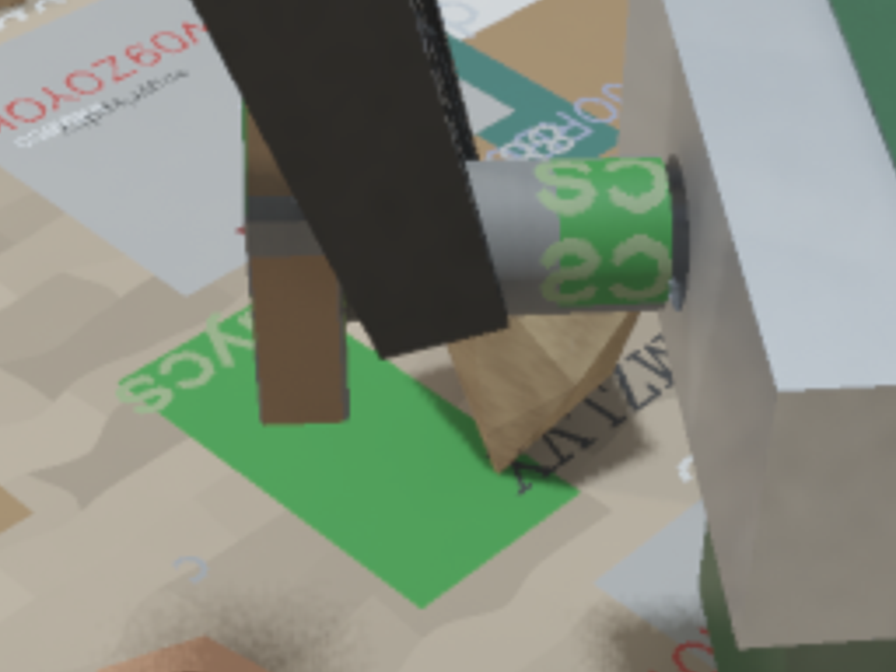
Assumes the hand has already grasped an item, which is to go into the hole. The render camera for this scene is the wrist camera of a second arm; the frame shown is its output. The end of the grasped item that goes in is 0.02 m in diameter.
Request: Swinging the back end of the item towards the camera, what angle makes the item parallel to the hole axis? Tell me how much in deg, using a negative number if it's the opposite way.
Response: 0
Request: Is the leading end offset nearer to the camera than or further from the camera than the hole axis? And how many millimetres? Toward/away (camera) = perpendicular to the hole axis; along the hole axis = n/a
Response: Unclear from this view: probably between 8.0 mm nearer and 3.0 mm further. I'd look again from closer, or from another side.
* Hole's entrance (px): (674, 232)
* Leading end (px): (659, 233)
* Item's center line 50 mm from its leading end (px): (268, 246)
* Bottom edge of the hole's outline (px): (677, 311)
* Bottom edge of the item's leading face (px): (661, 310)
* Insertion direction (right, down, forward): [0.99, -0.06, 0.15]
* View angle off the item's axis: 81°
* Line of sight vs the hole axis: 80°
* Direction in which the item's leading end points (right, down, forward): [0.99, -0.05, 0.15]
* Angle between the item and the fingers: 75°
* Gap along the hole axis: 2.0 mm
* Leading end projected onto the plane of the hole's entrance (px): (674, 232)
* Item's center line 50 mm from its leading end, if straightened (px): (268, 247)
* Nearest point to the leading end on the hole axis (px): (659, 233)
